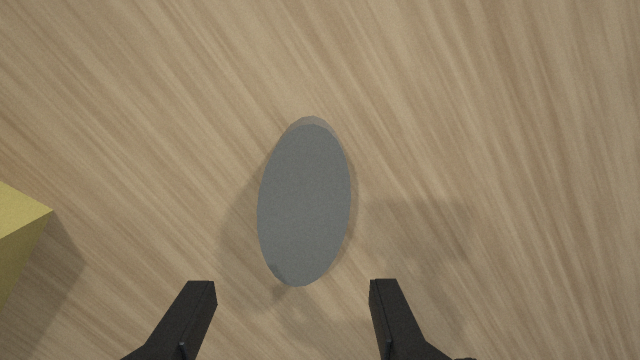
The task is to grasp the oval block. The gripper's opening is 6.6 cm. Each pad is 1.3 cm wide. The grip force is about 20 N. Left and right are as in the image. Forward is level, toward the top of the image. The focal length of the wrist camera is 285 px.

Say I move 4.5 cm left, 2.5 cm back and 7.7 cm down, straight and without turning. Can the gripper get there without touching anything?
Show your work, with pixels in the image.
Path of the gripper's tip: (292, 291) to (238, 240)
Height above the table: 8.4 cm to 0.6 cm
After 6.7 cm, a finger hits the oval block at (303, 257).
Answer: No
